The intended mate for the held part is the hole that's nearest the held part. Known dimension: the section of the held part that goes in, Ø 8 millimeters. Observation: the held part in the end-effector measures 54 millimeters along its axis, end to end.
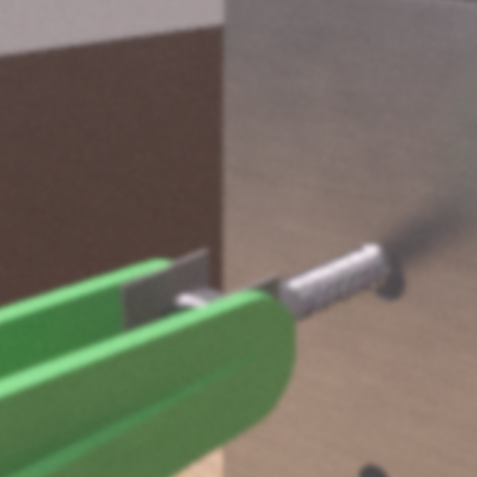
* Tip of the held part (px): [372, 265]
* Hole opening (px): [387, 280]
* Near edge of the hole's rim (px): [403, 273]
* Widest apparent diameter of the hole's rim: 44 px
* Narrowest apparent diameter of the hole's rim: 35 px
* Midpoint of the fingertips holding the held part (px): [243, 324]
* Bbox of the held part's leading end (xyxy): [354, 245, 390, 285]
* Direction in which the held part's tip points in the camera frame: [0.61, -0.33, 0.72]
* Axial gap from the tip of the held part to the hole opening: 2.8 mm
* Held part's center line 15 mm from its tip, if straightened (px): [323, 287]
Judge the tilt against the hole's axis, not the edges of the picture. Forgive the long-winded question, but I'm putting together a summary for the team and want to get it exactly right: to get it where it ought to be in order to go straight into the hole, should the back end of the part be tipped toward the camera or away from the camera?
Away
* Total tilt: 4°
